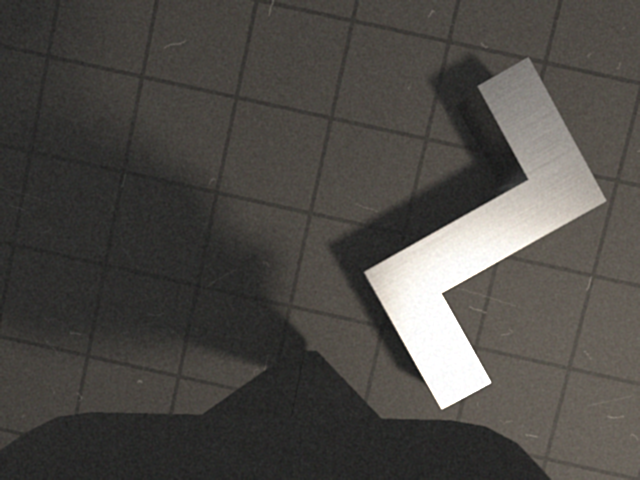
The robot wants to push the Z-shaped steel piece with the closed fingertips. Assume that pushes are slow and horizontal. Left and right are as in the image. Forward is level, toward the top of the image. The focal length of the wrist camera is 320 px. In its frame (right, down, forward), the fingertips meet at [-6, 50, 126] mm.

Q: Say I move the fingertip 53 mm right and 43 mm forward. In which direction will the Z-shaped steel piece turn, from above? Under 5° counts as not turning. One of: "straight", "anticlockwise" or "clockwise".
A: straight

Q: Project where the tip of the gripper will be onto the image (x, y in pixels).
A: [440, 257]

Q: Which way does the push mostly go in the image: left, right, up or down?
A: right

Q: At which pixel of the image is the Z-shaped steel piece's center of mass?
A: [472, 236]
